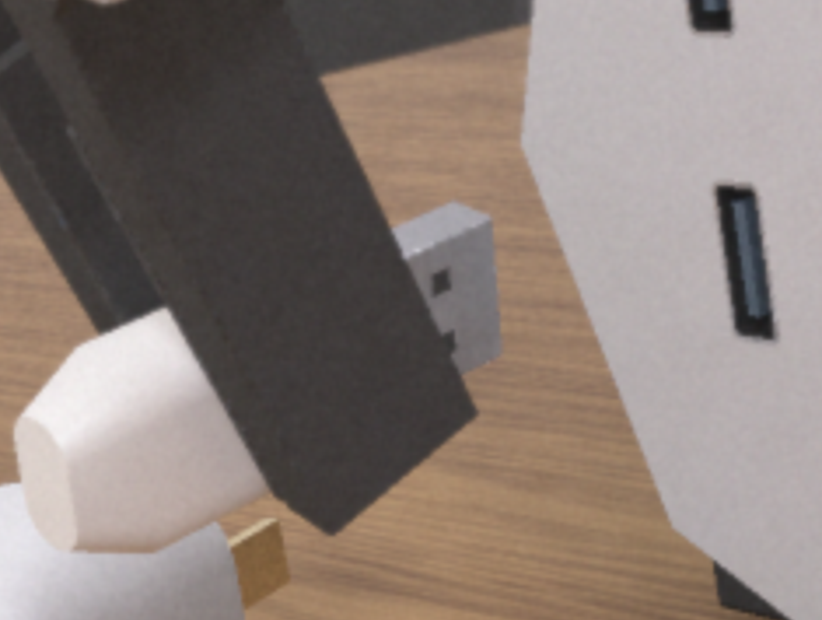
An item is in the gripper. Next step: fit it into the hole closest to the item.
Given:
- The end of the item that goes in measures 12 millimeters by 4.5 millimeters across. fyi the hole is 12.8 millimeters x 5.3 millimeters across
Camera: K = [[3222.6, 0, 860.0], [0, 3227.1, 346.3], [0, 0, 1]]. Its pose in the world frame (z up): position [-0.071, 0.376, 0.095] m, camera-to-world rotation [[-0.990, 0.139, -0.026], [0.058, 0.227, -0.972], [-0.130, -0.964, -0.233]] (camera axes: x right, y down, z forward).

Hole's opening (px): (745, 262)
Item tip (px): (479, 278)
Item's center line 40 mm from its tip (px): (47, 483)
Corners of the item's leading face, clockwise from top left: (453, 199), (494, 215), (504, 355), (465, 338)
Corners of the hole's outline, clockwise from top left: (714, 184), (755, 188), (777, 340), (736, 334)
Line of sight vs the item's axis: 55°
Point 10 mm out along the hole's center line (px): (650, 291)
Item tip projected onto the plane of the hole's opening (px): (736, 203)
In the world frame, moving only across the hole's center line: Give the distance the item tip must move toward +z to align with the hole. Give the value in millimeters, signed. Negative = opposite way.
-5.0
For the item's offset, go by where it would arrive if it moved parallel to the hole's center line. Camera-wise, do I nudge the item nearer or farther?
farther
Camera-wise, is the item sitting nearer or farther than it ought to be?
nearer
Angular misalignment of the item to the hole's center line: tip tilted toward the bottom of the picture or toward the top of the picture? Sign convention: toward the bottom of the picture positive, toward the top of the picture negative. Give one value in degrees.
-7
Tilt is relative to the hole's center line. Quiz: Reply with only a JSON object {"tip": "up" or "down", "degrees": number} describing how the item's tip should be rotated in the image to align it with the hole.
{"tip": "down", "degrees": 7}
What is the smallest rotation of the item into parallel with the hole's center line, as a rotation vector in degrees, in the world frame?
[4, -5, -5]
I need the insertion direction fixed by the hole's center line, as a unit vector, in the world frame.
[-0.78, -0.62, 0.00]
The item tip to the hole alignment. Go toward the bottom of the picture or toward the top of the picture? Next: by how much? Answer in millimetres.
Down, 4.9 mm
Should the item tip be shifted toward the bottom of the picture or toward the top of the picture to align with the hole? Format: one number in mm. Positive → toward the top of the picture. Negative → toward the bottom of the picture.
-4.9
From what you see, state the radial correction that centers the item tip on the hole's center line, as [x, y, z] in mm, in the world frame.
[-0.1, 0.1, -5.0]
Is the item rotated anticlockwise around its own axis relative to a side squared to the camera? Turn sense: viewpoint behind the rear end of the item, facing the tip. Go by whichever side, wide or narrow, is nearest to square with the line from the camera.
No
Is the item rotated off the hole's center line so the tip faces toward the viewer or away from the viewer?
Away
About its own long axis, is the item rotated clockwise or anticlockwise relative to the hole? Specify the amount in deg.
Clockwise, 15°
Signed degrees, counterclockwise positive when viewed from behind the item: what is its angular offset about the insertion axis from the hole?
-15
